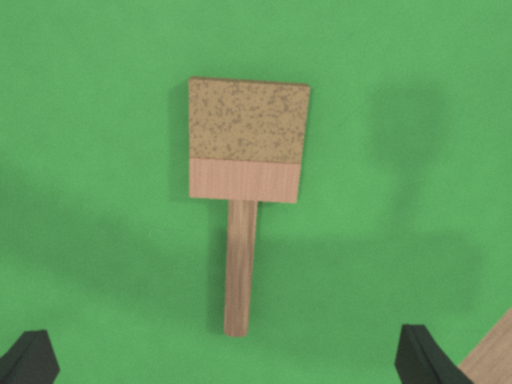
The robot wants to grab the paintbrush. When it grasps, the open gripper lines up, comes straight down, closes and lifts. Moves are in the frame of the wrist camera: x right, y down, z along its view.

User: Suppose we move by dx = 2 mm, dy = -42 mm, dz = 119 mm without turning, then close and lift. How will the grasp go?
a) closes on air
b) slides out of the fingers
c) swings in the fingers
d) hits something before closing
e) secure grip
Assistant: a
